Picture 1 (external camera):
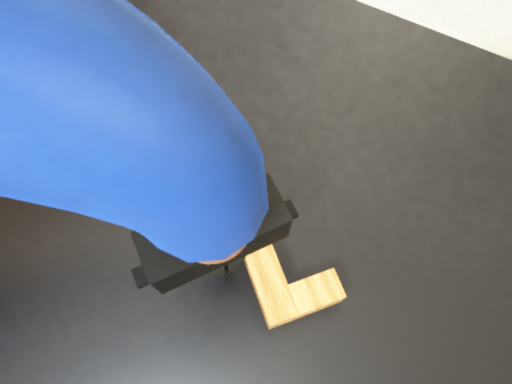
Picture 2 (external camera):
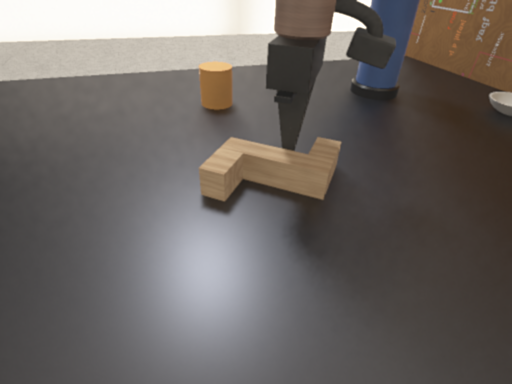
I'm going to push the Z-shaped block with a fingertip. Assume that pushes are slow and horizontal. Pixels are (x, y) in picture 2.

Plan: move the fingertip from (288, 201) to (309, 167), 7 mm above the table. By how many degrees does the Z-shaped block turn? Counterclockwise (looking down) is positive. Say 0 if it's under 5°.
36
